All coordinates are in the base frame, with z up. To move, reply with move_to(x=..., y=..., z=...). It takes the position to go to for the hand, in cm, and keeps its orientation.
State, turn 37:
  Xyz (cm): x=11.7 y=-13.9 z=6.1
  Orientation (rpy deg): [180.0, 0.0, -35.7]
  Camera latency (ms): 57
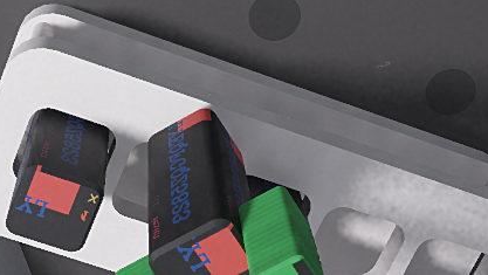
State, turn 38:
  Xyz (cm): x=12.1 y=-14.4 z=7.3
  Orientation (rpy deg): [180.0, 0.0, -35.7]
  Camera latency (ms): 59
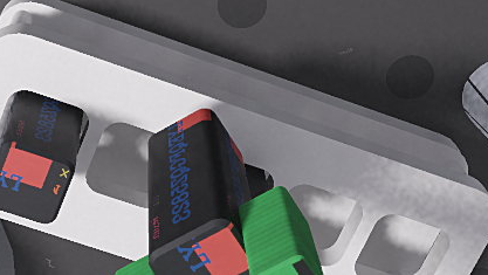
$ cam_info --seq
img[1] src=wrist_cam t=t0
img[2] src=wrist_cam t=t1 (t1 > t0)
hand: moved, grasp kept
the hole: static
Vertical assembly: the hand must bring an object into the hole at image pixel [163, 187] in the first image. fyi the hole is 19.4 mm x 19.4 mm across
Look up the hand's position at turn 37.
x=11.7 y=-13.9 z=6.1
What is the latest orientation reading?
[180.0, 0.0, -35.7]
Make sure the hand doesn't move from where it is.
move_to(x=12.1, y=-14.4, z=7.3)
